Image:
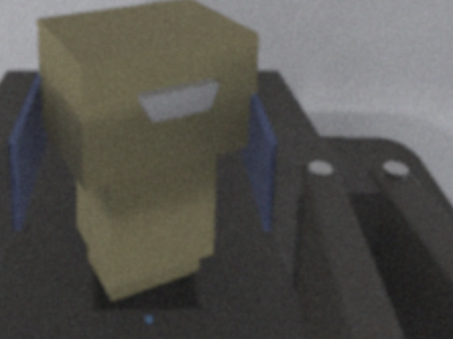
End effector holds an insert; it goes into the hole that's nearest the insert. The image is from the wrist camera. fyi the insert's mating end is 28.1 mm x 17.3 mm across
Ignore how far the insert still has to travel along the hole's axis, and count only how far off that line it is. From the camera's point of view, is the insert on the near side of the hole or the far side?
The far side.
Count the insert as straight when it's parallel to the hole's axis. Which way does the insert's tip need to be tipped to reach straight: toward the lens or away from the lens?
Away from the lens, by 10°.
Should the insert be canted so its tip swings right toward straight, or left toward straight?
Left
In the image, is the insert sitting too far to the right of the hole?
No
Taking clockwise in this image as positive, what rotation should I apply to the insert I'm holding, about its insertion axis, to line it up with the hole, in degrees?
+21°
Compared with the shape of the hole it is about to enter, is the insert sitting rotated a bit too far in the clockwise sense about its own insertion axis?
No
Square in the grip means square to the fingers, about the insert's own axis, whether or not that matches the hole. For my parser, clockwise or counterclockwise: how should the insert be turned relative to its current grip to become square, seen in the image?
clockwise
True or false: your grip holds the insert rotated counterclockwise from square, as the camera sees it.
True
